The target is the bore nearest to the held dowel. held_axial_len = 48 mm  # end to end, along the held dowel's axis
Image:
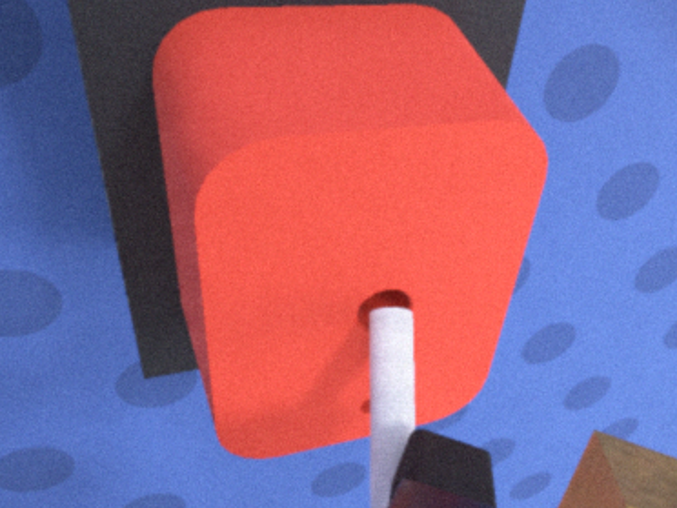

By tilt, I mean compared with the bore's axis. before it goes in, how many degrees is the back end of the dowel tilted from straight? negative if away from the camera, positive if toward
-21°

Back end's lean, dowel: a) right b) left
b

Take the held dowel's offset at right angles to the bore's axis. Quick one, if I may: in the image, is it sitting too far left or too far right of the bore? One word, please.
right

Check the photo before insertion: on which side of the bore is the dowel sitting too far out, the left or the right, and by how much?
The right, 0.6 mm

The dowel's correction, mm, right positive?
-0.6 mm

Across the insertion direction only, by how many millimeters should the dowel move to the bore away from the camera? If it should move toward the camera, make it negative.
+0.9 mm

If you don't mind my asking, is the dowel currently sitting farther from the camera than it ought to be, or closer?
closer

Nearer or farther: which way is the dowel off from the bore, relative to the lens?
Nearer
